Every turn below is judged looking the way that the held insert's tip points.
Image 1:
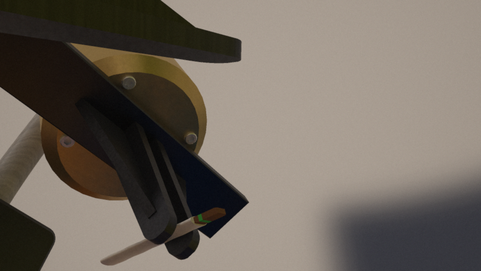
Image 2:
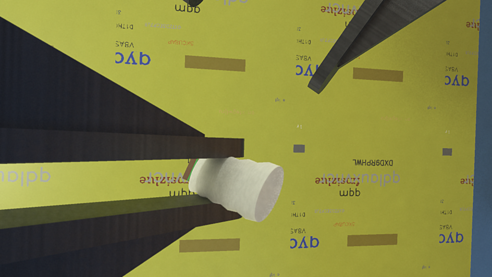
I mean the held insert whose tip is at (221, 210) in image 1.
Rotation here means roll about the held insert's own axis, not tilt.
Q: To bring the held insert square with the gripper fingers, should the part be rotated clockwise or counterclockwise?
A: counterclockwise
